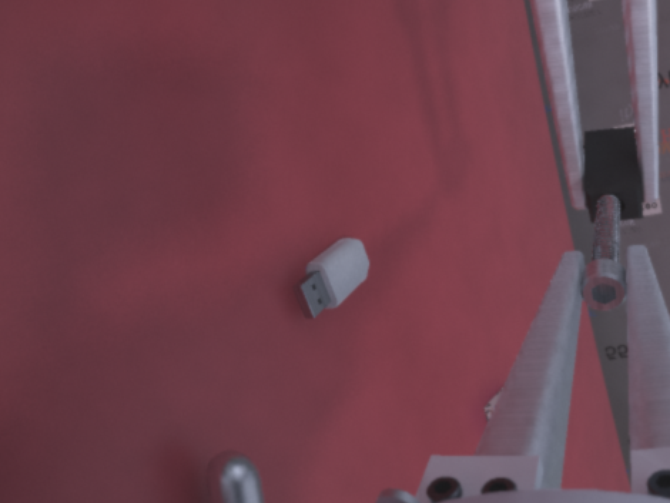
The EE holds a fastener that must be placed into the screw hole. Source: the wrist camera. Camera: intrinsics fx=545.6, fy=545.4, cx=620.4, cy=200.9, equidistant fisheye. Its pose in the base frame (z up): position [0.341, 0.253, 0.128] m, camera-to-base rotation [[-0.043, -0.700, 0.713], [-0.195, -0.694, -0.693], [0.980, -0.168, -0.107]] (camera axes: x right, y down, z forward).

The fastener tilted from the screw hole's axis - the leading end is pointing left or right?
right
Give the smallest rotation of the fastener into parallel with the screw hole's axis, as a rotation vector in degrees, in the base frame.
[0, -1, 18]
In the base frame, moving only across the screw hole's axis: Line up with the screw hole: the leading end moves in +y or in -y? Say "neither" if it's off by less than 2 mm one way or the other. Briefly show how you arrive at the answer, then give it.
Move right ≈ 1.3 mm, along [0.01, -0.17, 0.98]
Move away from the camera ≈ 3.9 mm, along [0.00, -0.98, -0.17]
y: 1.3 × -0.17 + 3.9 × -0.98 = -4.0 mm
Answer: -y
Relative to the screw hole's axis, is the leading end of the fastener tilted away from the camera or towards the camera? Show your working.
If it were straight, the fastener would be seen about 45° from end-on
It's seen about 27° from end-on
Its back end leans 45 - 27 = 18° towards the camera, so its leading end points away from the camera
Answer: away
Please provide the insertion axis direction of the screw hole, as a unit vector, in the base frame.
[1.00, 0.00, -0.01]
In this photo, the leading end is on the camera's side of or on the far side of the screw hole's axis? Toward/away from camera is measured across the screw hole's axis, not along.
camera's side
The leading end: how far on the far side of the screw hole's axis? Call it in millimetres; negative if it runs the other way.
-3.9
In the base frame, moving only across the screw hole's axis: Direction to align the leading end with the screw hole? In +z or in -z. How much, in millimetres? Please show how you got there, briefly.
Move right ≈ 1.3 mm, along [0.01, -0.17, 0.98]
Move away from the camera ≈ 3.9 mm, along [0.00, -0.98, -0.17]
z: 1.3 × 0.98 + 3.9 × -0.17 = 0.6 mm
Answer: +z, 0.6 mm
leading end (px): x=608, y=204
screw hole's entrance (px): x=612, y=206
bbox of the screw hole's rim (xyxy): [599, 197, 625, 215]
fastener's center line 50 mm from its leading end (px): x=604, y=290
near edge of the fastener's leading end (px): x=608, y=194
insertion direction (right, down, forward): [-0.05, -0.70, 0.71]
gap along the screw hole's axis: 2.6 mm
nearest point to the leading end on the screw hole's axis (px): x=612, y=212
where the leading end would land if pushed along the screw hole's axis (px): x=608, y=199
